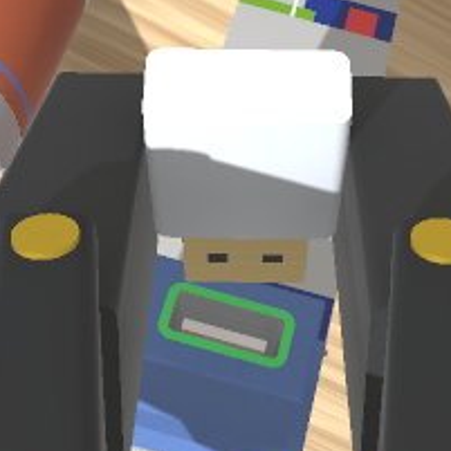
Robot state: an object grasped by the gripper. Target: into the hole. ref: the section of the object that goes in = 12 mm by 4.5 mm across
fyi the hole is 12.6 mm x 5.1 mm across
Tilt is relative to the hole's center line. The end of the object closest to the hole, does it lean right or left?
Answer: It leans right.
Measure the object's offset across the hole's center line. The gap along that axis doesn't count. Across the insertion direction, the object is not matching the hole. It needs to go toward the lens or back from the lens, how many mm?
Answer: Back from the lens, 1.0 mm.
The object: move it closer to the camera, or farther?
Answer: Farther
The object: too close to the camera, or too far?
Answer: Too close
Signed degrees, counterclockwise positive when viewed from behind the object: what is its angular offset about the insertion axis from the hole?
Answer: +13
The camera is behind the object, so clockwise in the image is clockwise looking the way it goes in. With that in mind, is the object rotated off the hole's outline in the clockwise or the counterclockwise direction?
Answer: It's rotated off in the counterclockwise direction.
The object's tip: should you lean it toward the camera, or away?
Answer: toward
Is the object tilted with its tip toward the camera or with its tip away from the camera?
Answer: It's tilted 6° with its tip away from the camera.
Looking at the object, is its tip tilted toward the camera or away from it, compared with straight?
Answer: away
